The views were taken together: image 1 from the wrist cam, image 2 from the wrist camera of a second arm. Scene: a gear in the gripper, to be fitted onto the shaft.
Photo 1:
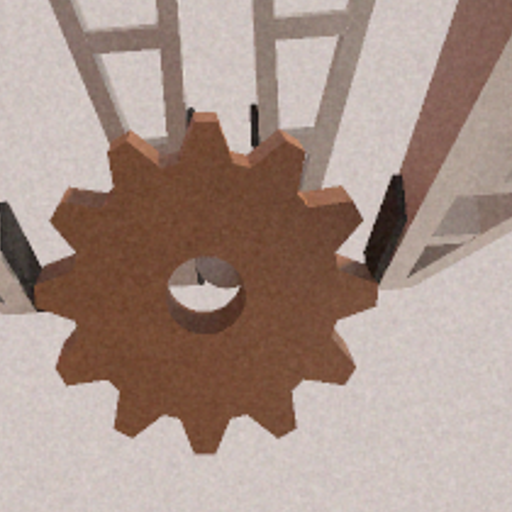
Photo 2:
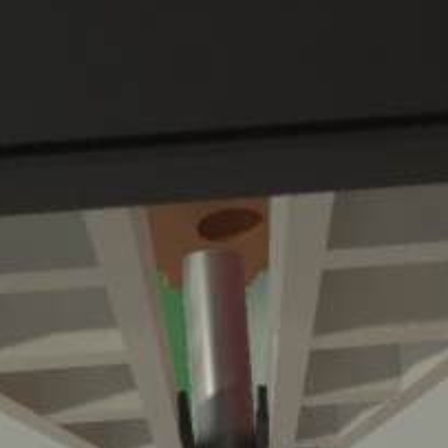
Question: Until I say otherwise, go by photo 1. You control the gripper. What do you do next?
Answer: Swing the gear's back end 3 deg left and 7 deg up in the image, pivoting on its leading end. Move the gear 3 mm right and 2 mm up in the image. Then guide it straight on.
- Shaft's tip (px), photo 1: (226, 256)
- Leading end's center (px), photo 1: (204, 275)
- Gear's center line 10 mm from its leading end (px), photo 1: (205, 293)
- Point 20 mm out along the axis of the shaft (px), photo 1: (224, 272)
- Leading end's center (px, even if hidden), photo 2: (231, 225)
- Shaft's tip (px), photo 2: (212, 260)
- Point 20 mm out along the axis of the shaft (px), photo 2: (203, 133)
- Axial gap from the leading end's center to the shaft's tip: 6 mm
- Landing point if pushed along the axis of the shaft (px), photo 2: (233, 262)
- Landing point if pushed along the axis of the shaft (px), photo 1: (205, 270)
